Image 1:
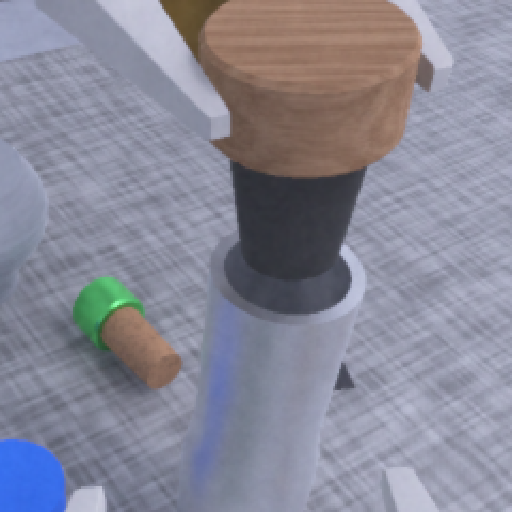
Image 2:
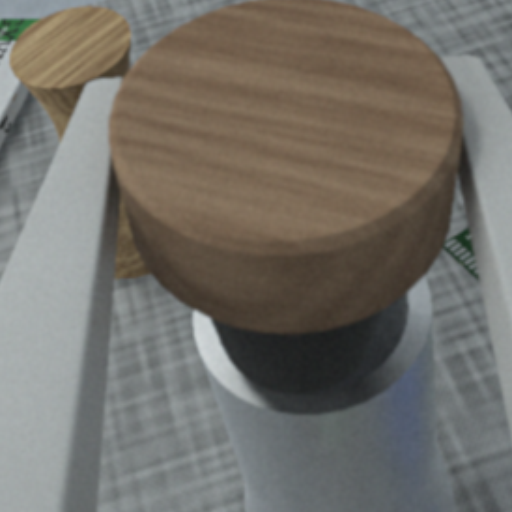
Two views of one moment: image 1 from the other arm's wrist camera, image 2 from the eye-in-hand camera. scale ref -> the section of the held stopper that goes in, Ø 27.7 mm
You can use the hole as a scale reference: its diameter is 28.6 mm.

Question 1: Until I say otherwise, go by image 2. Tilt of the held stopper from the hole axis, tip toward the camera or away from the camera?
Away

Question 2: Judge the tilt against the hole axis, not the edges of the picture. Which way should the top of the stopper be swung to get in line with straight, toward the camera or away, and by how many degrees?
Away from the camera, 3°

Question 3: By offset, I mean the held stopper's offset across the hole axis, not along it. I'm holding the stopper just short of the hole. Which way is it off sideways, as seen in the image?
Left.

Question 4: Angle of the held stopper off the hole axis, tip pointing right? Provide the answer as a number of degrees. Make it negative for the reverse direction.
-5

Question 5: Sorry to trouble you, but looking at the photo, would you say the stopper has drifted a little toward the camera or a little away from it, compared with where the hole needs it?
toward
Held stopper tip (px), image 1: [290, 248]
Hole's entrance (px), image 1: [288, 270]
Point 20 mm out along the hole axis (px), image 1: [305, 188]
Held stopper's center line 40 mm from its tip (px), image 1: [307, 56]
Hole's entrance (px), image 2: [310, 305]
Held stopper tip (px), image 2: [296, 322]
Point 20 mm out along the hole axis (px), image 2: [293, 218]
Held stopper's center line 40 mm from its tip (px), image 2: [284, 131]
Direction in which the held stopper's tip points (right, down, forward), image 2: [0.08, 0.69, 0.72]
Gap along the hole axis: 2.4 mm
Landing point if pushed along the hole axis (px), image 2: [298, 332]
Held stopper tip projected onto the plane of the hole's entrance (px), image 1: [288, 257]
